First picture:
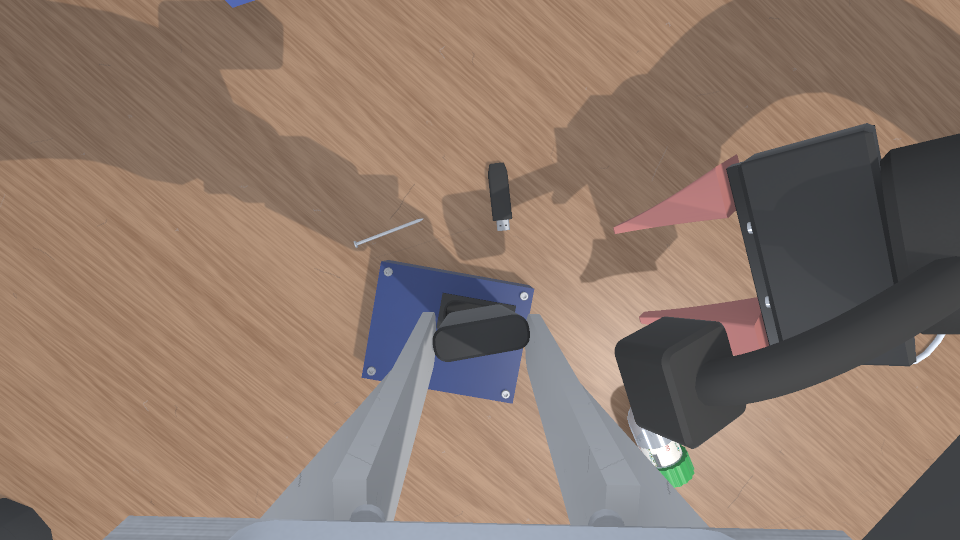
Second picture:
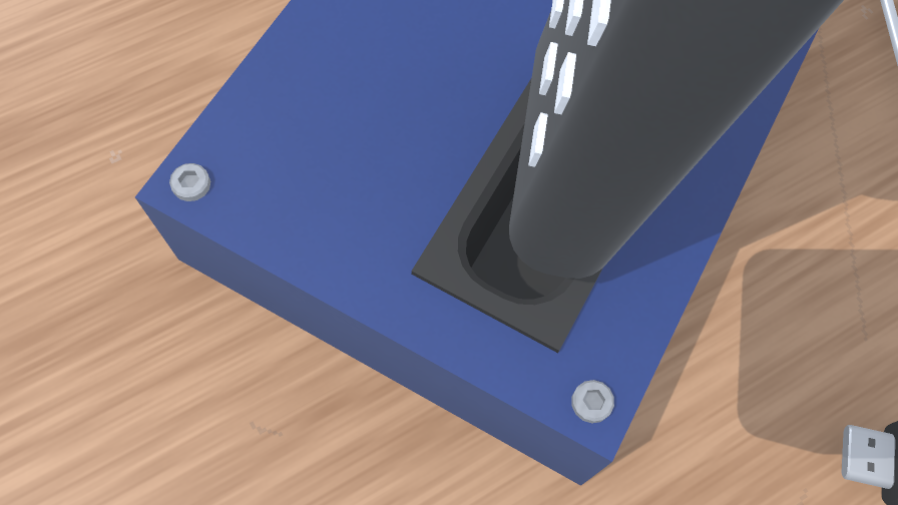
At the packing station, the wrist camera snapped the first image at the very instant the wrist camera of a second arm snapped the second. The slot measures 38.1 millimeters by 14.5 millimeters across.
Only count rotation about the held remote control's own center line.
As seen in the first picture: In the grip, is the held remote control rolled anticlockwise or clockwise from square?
anticlockwise
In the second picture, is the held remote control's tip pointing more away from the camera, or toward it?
away
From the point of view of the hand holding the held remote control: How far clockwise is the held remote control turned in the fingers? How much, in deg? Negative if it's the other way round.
-11
